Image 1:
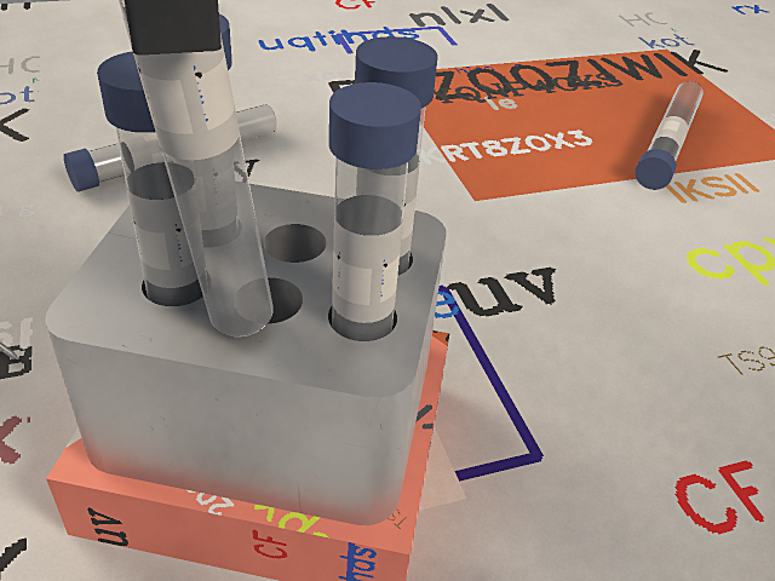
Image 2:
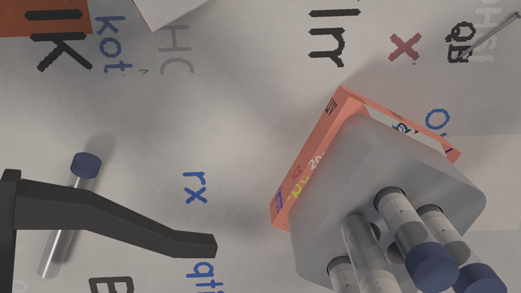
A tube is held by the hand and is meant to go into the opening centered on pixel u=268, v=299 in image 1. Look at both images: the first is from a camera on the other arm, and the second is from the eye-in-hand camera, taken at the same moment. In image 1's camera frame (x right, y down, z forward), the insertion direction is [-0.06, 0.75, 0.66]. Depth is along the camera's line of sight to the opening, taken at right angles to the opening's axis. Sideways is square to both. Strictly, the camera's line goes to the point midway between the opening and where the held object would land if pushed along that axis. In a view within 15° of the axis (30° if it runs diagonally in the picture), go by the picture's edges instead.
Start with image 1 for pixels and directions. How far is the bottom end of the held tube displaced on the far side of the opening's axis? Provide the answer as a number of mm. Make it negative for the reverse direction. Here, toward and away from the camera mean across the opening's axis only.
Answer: -6.4

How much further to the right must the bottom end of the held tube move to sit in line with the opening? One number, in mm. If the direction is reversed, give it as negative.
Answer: 5.7

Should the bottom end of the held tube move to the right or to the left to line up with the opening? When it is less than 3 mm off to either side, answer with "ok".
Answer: right

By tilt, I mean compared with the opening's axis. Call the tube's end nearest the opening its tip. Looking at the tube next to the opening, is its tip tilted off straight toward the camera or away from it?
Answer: Its tip is tilted off away from the camera.
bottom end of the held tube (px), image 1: [242, 315]
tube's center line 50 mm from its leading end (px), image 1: [193, 109]
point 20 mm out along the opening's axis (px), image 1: [264, 225]
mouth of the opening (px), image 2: [365, 235]
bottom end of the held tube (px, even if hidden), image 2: [355, 226]
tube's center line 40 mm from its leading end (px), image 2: [374, 277]
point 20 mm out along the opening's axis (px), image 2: [377, 263]
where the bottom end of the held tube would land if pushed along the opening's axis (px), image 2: [353, 224]
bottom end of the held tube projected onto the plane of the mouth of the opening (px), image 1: [242, 322]
